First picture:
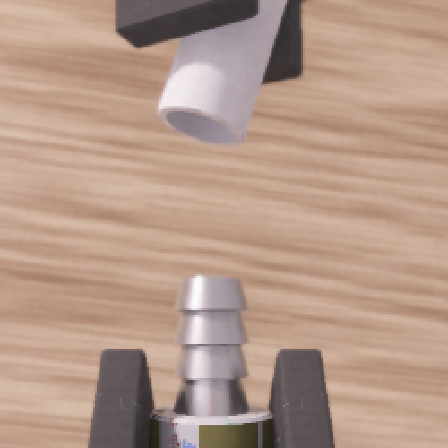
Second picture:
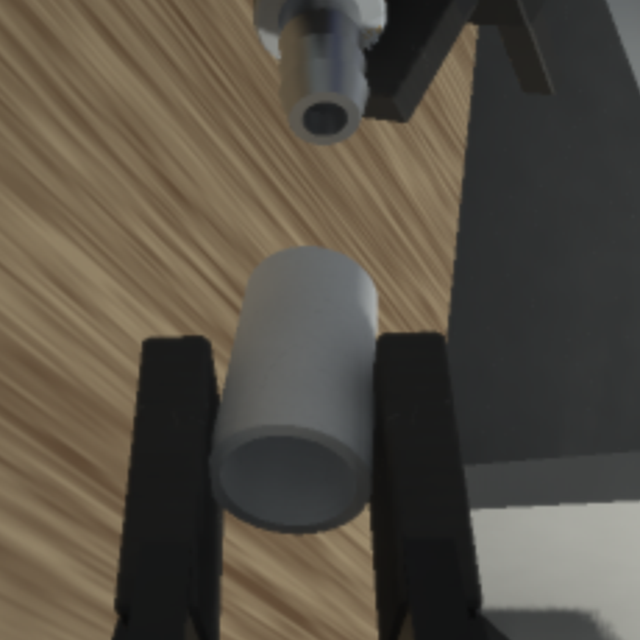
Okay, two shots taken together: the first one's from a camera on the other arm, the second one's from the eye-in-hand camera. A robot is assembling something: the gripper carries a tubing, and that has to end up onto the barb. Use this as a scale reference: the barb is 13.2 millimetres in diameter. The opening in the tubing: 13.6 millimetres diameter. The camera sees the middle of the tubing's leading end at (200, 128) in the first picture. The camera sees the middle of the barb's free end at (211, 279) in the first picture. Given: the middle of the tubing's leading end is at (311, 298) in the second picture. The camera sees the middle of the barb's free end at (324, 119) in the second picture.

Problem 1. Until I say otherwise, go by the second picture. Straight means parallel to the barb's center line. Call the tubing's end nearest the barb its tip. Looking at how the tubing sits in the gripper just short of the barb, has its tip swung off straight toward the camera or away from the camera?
Its tip has swung 16° away from the camera.
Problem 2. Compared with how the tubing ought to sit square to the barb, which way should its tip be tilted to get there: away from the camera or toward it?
Toward it
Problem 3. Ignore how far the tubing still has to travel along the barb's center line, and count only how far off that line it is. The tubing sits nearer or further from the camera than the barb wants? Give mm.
Further, 3 mm.
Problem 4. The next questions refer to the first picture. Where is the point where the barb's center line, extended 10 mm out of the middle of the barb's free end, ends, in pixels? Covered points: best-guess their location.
(211, 223)
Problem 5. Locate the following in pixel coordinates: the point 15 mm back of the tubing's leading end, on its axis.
(224, 52)
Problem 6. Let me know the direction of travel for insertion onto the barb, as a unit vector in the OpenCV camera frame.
[0.00, 1.00, -0.08]
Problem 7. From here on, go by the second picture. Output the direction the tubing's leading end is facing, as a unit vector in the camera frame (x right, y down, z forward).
[0.10, -0.60, 0.80]
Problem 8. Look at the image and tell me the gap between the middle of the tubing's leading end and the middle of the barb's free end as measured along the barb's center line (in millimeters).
29 mm
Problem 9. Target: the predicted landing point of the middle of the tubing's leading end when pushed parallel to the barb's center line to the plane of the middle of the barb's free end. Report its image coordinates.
(305, 138)
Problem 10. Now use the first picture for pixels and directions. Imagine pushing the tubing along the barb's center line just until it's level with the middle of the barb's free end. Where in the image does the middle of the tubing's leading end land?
(200, 282)
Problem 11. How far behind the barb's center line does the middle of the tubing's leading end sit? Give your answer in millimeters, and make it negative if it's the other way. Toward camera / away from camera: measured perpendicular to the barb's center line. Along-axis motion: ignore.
4
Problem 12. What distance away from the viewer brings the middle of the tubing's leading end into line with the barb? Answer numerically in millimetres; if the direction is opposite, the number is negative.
-4
